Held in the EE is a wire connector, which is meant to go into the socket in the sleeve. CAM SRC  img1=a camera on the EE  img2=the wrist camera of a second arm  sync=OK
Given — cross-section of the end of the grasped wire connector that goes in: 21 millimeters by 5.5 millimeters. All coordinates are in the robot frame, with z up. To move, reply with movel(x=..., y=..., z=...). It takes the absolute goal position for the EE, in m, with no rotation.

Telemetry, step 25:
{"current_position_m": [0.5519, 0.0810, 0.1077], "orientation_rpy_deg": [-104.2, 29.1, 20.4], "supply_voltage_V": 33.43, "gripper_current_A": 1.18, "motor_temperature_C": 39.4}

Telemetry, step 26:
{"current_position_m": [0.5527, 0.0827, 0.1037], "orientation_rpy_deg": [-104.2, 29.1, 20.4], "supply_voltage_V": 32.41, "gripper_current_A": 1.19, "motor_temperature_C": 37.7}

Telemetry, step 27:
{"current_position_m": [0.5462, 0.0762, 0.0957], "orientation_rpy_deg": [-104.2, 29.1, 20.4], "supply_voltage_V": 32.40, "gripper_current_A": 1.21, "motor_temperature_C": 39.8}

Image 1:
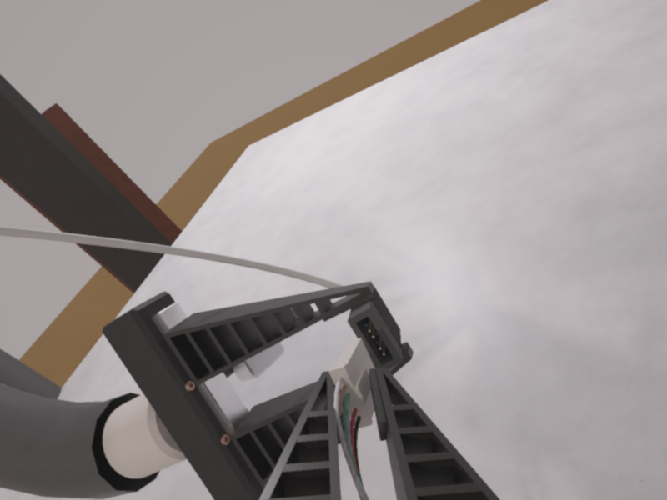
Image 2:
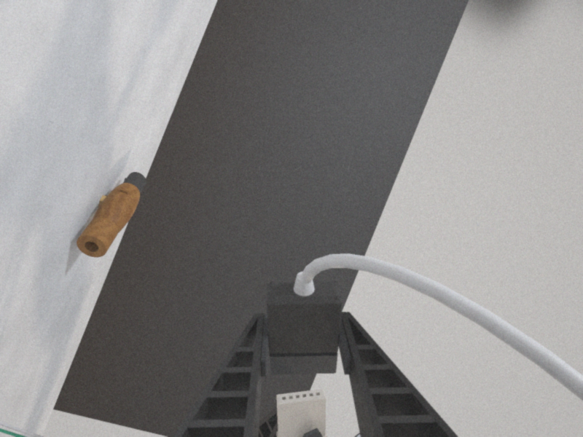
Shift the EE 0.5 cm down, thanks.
movel(x=0.5462, y=0.0762, z=0.0907)

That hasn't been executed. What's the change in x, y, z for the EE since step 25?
[-0.0057, -0.0048, -0.0120]
